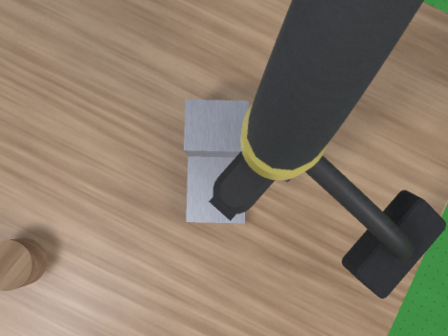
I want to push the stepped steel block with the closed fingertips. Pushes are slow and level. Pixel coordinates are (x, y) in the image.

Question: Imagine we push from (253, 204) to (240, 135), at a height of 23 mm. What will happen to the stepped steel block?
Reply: It slides, and turns counterclockwise by about 40° (seen from above).
